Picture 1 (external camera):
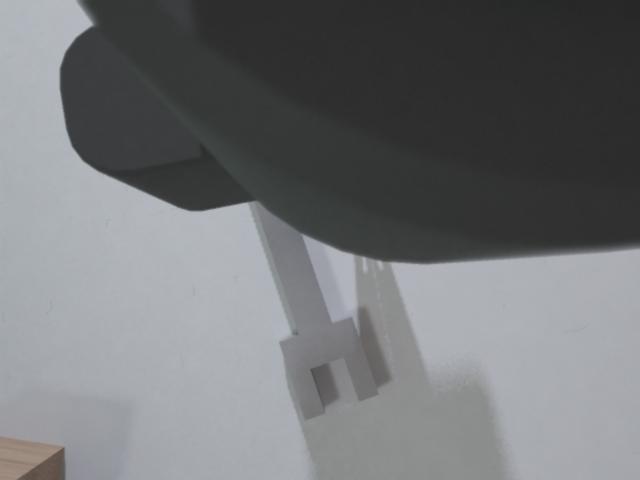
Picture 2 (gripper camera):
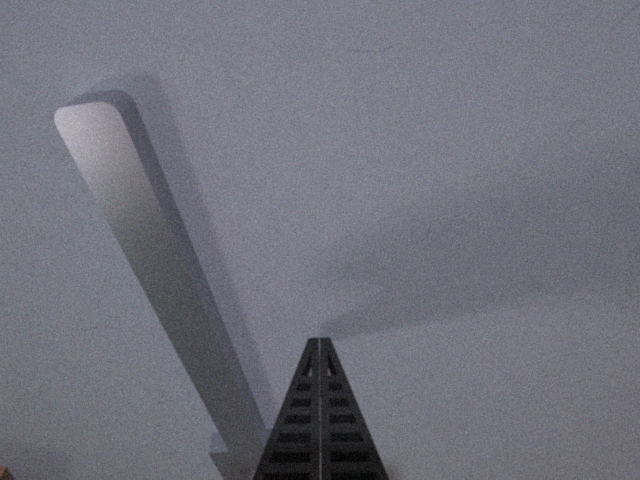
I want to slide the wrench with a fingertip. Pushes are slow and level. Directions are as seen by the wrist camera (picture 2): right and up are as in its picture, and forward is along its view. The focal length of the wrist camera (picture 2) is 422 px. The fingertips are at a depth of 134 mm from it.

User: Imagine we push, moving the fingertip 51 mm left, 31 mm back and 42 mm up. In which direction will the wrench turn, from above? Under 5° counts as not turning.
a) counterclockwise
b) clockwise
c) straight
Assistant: a
